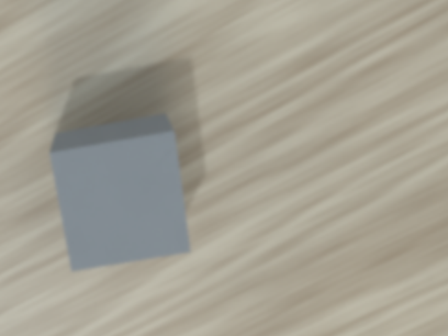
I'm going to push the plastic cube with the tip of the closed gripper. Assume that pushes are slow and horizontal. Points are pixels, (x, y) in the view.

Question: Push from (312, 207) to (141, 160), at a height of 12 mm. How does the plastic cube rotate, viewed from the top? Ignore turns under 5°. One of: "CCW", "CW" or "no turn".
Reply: CCW
